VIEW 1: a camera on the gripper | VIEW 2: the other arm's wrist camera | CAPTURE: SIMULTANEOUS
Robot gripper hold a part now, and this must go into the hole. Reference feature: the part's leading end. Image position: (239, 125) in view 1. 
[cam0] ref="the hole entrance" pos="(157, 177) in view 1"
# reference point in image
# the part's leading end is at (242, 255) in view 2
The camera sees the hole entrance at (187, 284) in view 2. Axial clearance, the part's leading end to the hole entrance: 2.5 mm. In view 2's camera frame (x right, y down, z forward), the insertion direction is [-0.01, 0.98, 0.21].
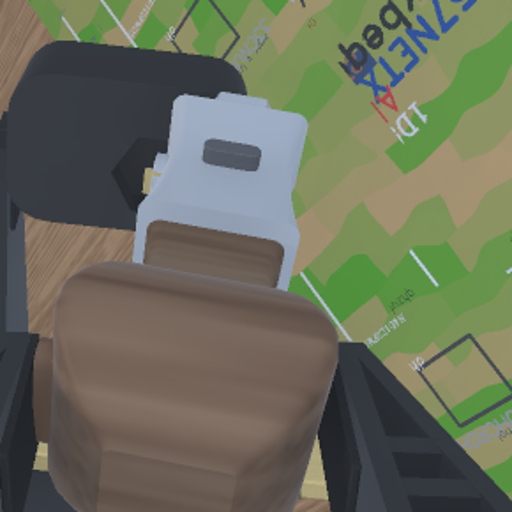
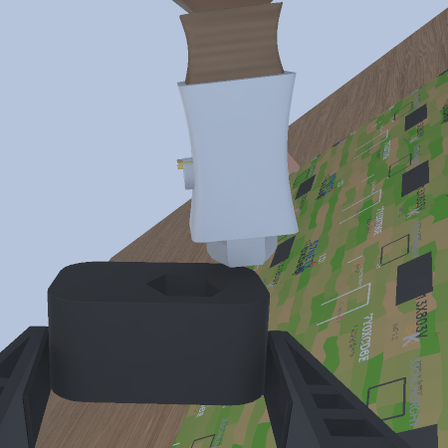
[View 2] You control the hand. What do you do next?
Swing the part's tail end 6° right and 8° away from the camera, pivoting on its tip. Move the part 9.6 mm left and 11.9 mm toward the camera. Then slide it straight in.
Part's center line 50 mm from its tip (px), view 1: (191, 360)
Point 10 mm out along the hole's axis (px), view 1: (155, 206)
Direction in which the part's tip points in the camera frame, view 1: [0.16, -0.55, 0.82]
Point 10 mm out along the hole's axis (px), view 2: (189, 226)
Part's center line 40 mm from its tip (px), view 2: (230, 29)
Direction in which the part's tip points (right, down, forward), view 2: [0.11, 0.94, 0.33]
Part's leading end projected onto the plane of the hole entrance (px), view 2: (241, 268)
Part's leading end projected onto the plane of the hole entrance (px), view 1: (238, 119)
